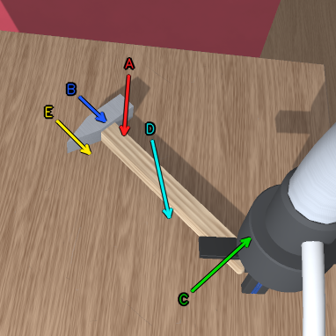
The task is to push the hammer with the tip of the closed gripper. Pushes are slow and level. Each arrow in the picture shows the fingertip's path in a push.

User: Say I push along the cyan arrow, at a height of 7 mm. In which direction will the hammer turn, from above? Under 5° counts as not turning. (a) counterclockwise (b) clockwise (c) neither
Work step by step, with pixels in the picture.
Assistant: The push goes from (152, 140) to (169, 216).
In the picture, it goes mostly down.
The center of mass is at (112, 131).
The push's line passes right of the center of mass.
Pushing down, right of the center of mass, turns it clockwise.
Answer: b
